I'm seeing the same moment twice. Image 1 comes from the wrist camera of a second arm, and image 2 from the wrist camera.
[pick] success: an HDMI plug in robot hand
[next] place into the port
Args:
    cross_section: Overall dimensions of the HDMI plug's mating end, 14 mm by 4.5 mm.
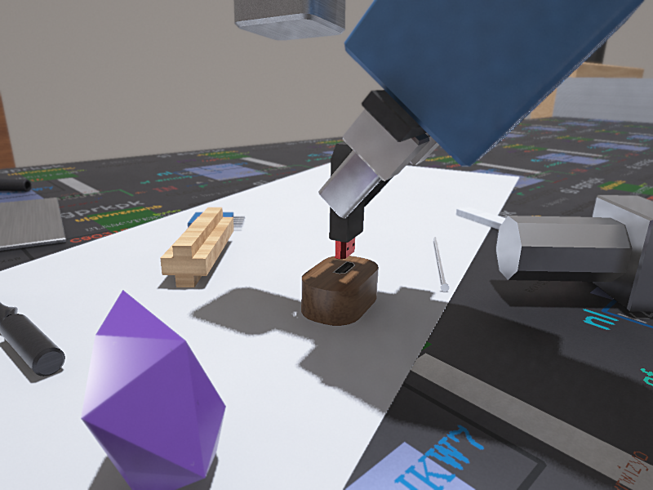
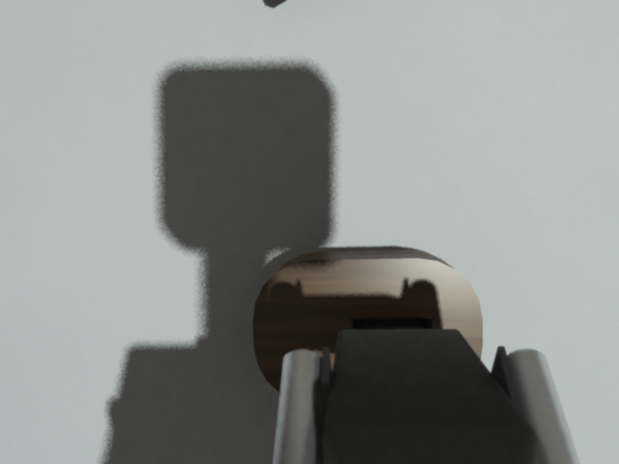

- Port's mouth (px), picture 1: (345, 267)
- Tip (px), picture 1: (345, 254)
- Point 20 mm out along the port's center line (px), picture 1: (346, 226)
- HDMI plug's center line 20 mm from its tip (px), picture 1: (347, 212)
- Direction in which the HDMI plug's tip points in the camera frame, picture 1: [-0.02, 0.94, 0.34]
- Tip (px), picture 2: (394, 342)
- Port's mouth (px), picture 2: (392, 331)
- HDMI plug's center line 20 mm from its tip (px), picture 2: (405, 383)
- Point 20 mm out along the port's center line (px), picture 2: (401, 366)
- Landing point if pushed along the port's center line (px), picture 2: (392, 332)
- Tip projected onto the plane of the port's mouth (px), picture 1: (345, 268)
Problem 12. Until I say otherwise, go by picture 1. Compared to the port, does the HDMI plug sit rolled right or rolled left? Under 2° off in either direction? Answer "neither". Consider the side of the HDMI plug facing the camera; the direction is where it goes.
neither
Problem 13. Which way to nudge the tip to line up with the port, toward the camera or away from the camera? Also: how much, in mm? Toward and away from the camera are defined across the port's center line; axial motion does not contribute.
0 mm
